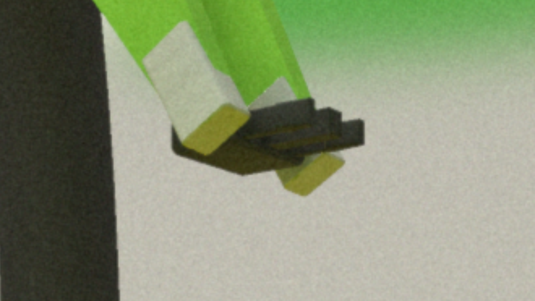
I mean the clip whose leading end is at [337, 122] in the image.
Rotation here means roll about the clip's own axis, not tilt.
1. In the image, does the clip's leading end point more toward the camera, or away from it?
Toward

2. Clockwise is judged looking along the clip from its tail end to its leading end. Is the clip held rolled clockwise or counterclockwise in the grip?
Clockwise
